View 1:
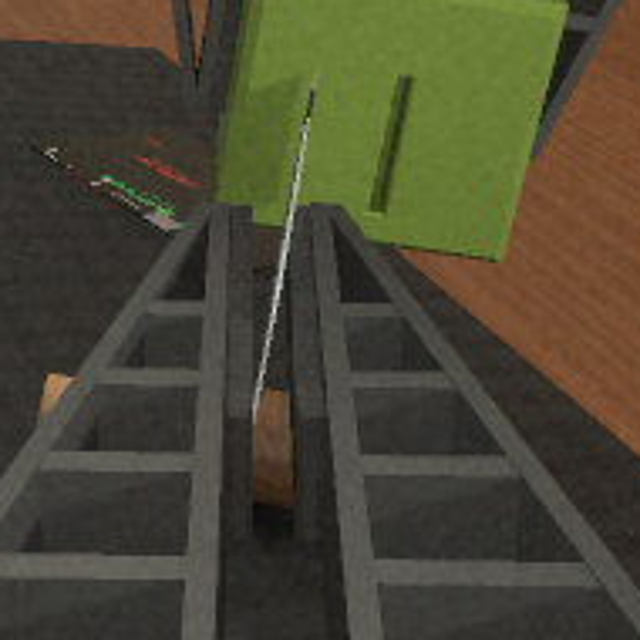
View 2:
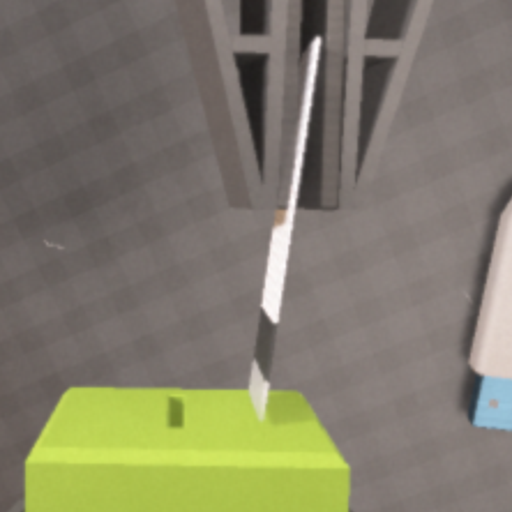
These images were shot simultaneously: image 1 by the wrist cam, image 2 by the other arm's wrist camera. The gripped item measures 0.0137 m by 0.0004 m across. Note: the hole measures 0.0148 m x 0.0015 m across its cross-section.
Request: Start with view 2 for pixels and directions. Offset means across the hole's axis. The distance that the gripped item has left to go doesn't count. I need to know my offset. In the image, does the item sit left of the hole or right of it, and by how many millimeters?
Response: Right of it, 9 mm
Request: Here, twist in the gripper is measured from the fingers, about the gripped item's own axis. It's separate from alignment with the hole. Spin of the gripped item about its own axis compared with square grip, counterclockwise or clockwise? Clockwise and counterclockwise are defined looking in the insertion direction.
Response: Clockwise
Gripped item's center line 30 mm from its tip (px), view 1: (271, 315)
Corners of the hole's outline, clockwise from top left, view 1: (397, 77), (413, 79), (383, 214), (368, 212)
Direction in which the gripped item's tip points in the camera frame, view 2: [-0.13, 0.98, 0.15]
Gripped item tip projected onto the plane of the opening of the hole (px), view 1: (302, 133)
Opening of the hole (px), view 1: (390, 147)
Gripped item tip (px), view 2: (255, 404)
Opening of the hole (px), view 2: (176, 409)
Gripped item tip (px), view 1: (303, 136)
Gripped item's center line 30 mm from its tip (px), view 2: (297, 124)
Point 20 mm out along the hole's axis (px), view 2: (179, 224)
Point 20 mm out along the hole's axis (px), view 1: (414, 263)
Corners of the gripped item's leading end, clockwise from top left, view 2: (248, 391), (252, 391), (263, 420), (258, 419)
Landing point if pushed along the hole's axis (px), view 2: (255, 411)
